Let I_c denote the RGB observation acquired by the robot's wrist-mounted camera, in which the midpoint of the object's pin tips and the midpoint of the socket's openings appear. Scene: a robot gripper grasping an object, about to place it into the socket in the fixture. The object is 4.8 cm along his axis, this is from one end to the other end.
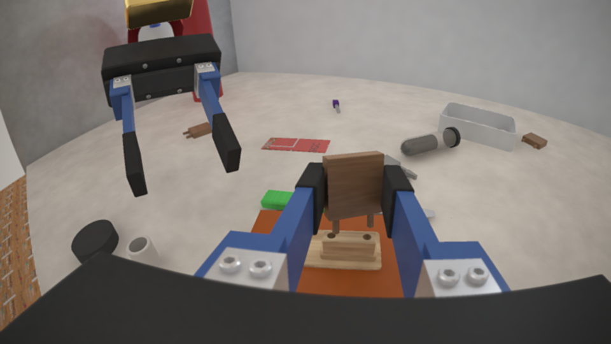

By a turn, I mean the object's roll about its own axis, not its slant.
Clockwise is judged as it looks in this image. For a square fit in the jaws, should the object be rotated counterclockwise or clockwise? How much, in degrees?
Clockwise, 23 degrees
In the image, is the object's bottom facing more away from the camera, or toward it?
Away
